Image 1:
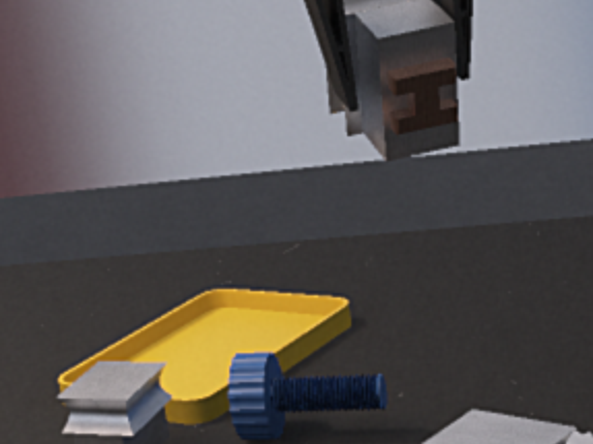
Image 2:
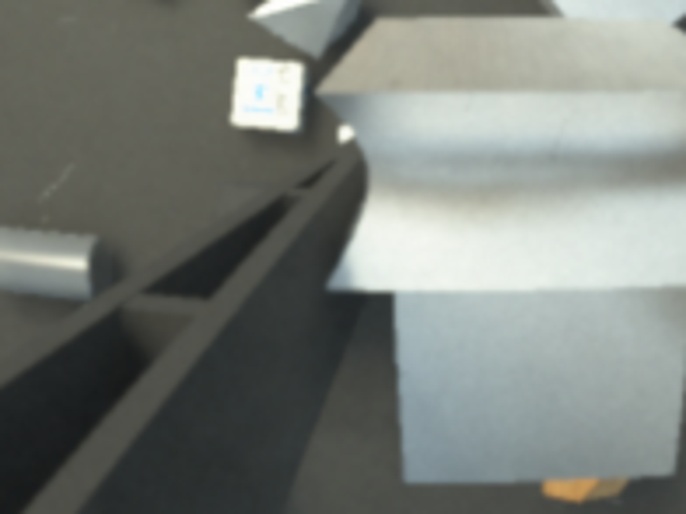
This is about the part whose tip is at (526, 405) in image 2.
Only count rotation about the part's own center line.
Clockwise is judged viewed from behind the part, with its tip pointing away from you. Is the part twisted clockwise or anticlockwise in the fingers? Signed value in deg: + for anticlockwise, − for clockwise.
4.1
